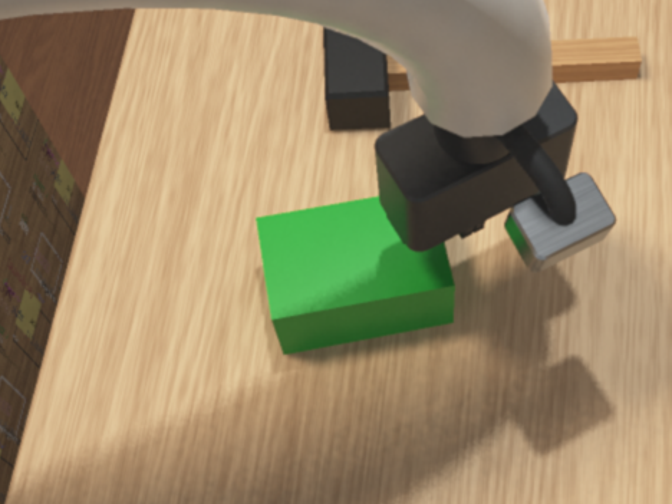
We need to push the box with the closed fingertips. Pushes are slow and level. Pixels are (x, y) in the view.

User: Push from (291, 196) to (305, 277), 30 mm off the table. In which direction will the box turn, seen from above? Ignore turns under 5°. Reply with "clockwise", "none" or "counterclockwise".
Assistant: counterclockwise

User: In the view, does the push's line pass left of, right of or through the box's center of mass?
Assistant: Left of it

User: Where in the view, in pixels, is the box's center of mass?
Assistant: (356, 271)

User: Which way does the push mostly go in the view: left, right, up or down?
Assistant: down
